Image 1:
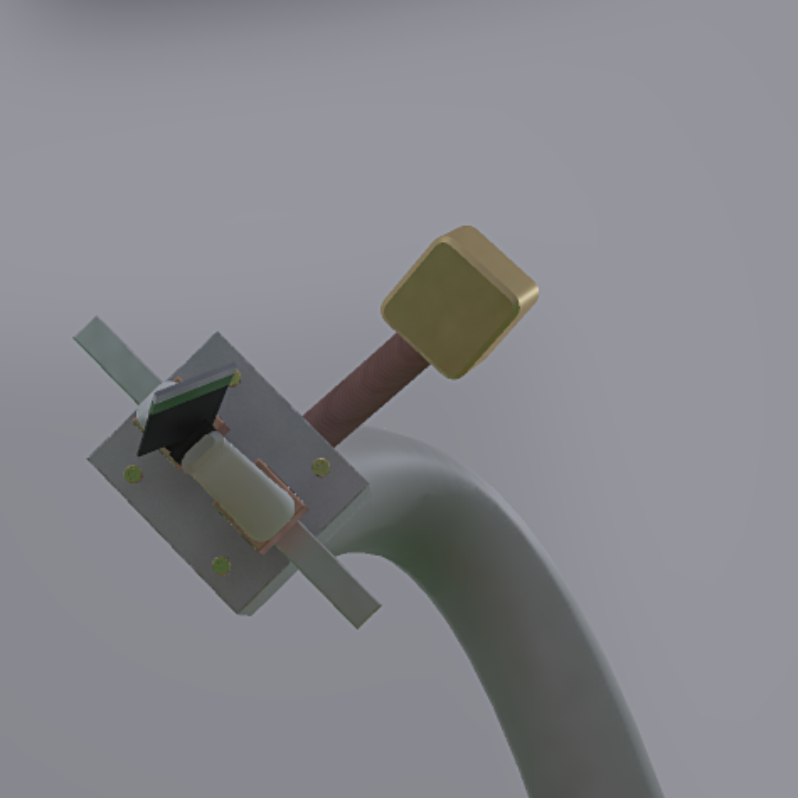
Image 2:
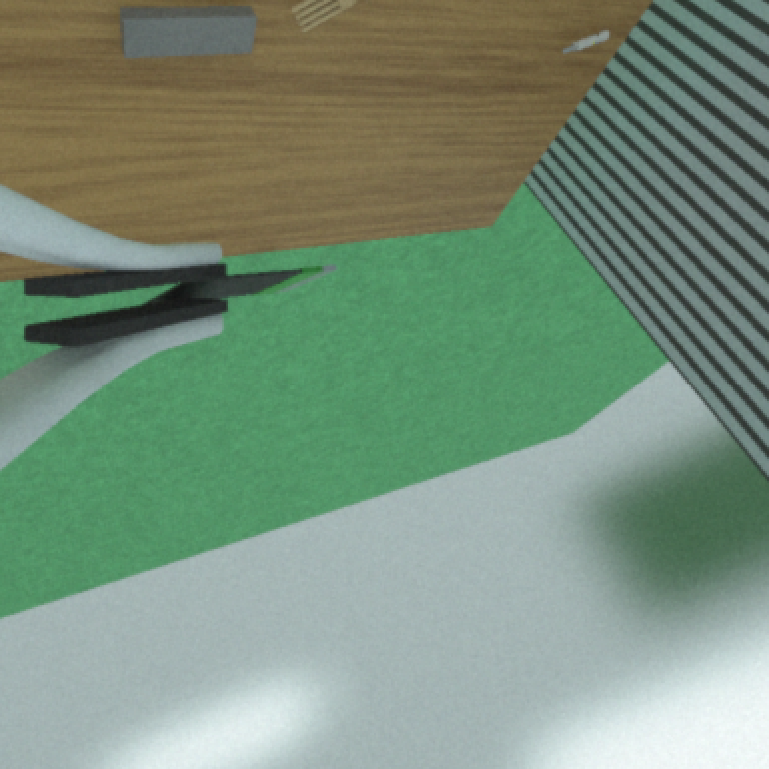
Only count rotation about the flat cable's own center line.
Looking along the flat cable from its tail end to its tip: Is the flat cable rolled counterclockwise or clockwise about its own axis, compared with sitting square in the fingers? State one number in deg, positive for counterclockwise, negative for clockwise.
19
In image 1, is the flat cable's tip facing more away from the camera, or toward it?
Toward
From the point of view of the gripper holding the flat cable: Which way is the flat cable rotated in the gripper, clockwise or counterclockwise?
Counterclockwise
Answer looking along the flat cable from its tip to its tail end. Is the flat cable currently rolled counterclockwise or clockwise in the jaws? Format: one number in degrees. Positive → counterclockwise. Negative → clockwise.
-19
